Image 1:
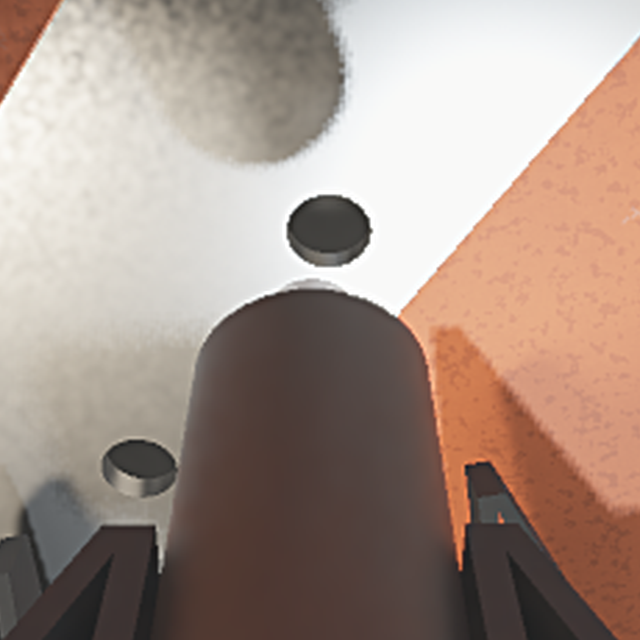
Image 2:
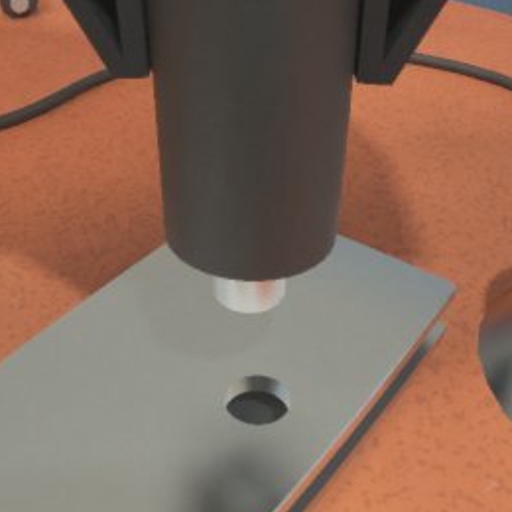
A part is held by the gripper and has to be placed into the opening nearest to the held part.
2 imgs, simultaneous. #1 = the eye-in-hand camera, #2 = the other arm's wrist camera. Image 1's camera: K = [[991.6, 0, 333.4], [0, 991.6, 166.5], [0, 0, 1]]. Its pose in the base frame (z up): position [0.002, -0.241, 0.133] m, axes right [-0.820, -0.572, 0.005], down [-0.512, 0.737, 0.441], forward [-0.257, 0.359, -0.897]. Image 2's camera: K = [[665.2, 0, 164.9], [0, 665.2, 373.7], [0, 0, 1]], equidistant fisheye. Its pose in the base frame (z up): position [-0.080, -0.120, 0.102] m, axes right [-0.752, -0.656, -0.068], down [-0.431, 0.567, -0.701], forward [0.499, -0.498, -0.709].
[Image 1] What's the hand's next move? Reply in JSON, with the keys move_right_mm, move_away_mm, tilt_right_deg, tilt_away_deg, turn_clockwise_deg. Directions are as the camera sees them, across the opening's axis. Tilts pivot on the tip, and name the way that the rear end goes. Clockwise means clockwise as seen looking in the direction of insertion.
{"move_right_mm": 2.0, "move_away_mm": 1.9, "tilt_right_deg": -1, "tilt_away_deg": -2, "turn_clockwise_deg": 0}
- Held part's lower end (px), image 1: (311, 316)
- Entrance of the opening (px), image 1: (329, 231)
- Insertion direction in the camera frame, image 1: [-0.01, -0.44, 0.90]
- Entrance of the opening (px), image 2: (257, 399)
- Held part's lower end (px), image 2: (248, 289)
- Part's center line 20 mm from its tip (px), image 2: (251, 177)
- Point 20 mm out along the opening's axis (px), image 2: (261, 311)
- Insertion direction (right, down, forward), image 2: [0.07, 0.70, 0.71]
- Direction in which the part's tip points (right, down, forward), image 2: [0.06, 0.68, 0.73]
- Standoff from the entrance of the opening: 23 mm
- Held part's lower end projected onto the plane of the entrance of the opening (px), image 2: (246, 391)
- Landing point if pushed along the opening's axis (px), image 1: (314, 219)

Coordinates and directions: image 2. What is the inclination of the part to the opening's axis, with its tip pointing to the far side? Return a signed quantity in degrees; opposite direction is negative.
+2

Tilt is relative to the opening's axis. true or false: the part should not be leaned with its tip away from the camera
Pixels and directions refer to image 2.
true
